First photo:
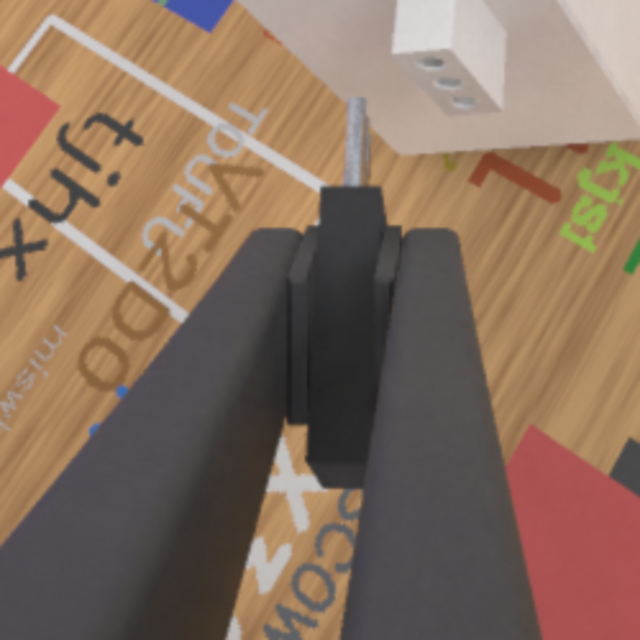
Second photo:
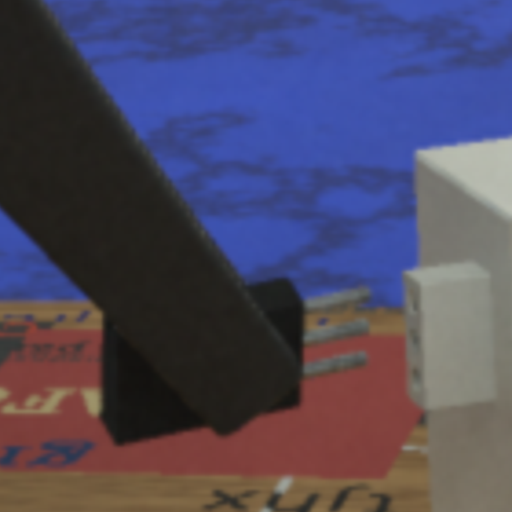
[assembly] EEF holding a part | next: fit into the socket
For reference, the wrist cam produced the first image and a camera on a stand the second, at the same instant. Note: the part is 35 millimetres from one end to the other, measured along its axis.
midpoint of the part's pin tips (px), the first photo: [360, 117]
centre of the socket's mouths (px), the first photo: [448, 84]
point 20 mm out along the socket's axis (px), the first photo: [434, 275]
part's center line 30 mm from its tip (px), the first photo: [347, 418]
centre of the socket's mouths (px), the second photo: [414, 341]
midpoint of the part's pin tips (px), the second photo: [366, 326]
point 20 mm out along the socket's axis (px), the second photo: [263, 363]
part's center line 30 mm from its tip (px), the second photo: [146, 372]
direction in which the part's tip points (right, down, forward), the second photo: [0.93, -0.15, 0.34]
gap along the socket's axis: 2.8 mm
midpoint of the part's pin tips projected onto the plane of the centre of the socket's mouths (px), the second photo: [387, 323]
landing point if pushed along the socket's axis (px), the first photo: [362, 93]

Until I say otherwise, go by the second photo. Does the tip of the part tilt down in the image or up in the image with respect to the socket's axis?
up

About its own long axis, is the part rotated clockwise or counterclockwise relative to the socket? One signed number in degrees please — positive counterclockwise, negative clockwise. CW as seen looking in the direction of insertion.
-20.2

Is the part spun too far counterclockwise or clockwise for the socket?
Clockwise

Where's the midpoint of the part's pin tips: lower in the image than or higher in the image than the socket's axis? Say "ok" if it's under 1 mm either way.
higher

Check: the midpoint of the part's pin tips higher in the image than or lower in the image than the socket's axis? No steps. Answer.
higher

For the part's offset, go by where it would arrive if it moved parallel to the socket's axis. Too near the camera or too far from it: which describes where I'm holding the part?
Too far from it.

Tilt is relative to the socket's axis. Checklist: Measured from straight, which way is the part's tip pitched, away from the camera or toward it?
The tip is pitched 2.2° away from the camera.

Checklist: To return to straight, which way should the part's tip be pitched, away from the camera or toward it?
The tip should be pitched 2.2° toward the camera.
